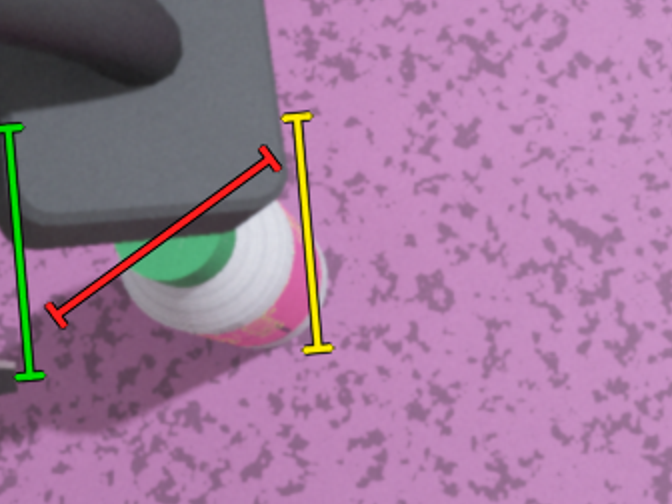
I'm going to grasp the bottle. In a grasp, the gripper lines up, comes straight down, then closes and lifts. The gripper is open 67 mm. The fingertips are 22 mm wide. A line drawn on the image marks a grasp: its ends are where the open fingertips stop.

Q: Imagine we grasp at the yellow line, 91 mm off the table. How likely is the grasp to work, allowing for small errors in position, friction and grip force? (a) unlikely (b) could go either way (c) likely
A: a
